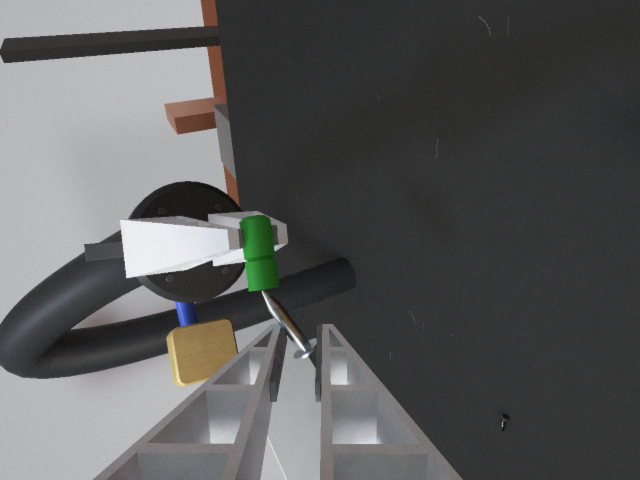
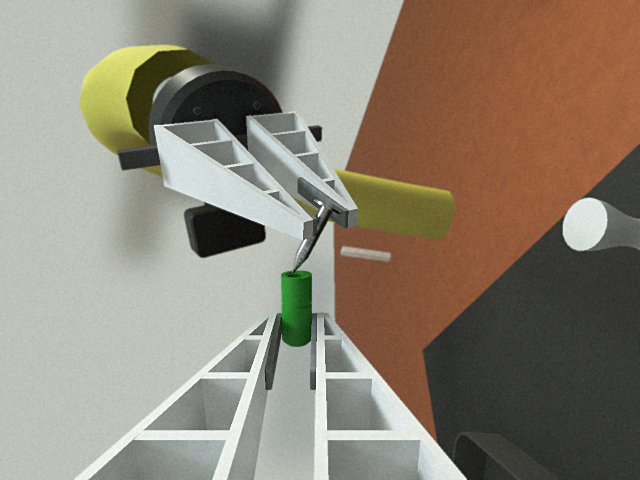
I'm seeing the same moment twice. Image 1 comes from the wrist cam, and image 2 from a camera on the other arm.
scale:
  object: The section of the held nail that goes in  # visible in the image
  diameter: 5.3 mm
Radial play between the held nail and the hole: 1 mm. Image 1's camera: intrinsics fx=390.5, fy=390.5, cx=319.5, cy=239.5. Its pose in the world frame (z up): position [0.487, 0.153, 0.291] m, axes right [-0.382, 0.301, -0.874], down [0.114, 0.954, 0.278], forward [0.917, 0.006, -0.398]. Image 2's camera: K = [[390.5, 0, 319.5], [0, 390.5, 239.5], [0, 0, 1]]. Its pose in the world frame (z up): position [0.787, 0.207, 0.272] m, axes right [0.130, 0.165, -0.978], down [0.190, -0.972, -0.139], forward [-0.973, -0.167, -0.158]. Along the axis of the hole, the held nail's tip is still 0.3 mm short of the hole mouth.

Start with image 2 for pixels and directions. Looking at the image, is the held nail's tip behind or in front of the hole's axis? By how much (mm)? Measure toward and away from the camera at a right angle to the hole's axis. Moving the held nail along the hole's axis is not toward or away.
behind, 1.6 mm
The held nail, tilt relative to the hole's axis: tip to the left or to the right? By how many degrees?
left, 28°
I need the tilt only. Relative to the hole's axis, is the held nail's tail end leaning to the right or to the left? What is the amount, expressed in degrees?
right, 28°
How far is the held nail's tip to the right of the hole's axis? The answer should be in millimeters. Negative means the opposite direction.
-1.5
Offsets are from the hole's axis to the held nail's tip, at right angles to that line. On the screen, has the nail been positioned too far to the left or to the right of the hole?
It has been positioned too far to the left.
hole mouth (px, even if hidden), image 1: [264, 288]
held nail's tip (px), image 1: [262, 290]
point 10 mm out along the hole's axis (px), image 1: [268, 314]
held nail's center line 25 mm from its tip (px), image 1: [299, 340]
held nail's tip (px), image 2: [292, 272]
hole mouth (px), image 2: [296, 274]
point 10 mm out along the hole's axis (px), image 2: [296, 249]
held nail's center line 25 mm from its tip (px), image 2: [322, 217]
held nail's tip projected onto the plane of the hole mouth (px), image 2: [292, 273]
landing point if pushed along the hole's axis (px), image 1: [262, 289]
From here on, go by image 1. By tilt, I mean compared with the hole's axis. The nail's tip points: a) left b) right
a
